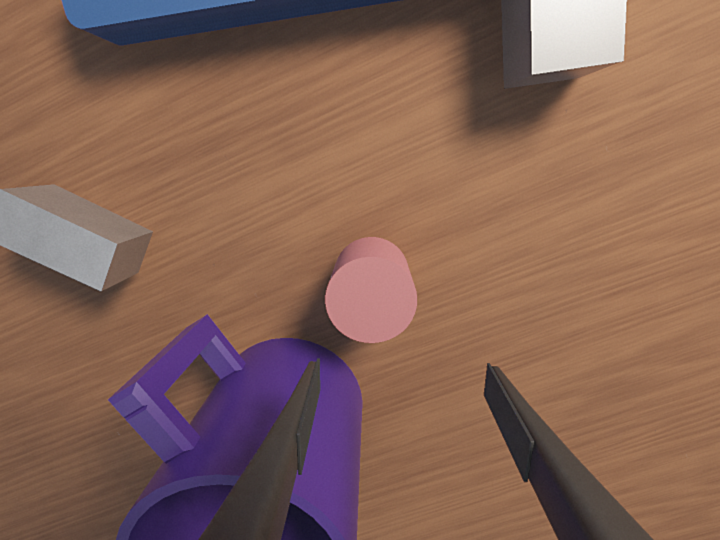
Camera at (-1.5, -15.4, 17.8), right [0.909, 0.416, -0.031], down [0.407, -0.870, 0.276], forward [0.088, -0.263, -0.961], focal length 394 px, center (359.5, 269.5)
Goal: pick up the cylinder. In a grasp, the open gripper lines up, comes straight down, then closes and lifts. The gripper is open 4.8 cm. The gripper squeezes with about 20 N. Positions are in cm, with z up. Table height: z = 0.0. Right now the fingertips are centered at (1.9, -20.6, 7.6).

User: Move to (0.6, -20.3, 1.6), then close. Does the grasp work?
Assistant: Yes.

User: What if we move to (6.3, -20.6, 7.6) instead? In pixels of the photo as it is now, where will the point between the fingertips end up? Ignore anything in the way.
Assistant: (533, 432)

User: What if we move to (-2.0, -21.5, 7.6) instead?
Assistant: (266, 348)

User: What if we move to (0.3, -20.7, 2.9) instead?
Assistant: (358, 301)

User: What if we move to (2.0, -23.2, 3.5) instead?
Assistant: (368, 374)
